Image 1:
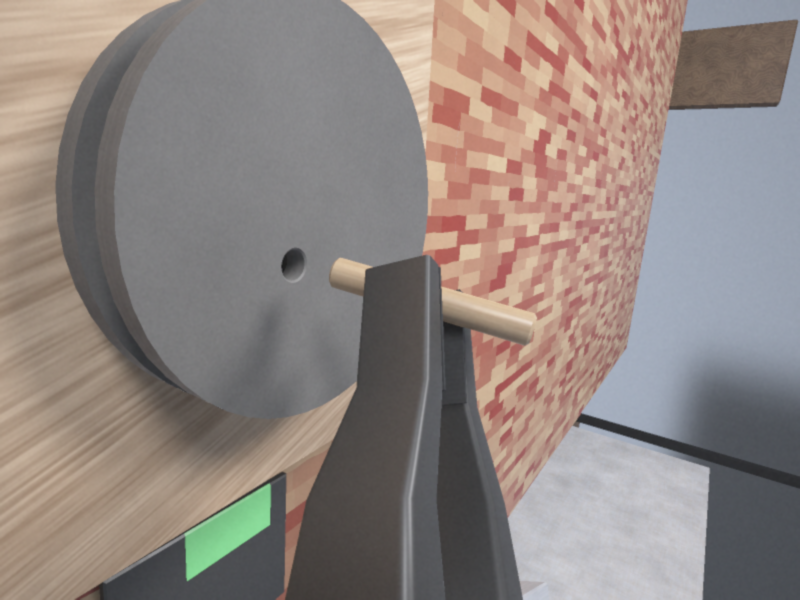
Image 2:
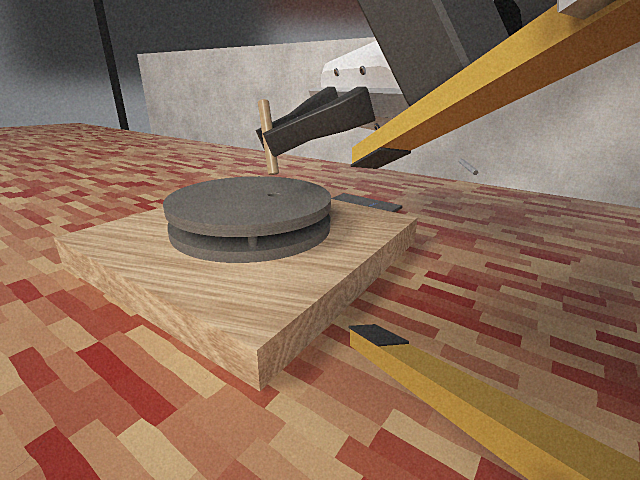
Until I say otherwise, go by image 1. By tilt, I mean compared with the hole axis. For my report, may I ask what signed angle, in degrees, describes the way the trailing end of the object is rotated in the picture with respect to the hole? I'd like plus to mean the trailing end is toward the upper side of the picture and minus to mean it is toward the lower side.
-5°
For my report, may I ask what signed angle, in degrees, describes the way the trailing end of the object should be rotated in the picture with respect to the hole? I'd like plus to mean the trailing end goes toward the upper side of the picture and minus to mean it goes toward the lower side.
+5°
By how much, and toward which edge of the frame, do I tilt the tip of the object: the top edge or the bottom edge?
5° toward the bottom edge
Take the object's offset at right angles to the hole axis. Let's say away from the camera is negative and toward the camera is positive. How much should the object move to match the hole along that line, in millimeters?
-1 mm
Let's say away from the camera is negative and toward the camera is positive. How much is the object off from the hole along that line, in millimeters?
+1 mm
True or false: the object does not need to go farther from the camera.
False
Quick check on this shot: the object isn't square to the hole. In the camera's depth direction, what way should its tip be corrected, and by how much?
Away from the camera, 19°
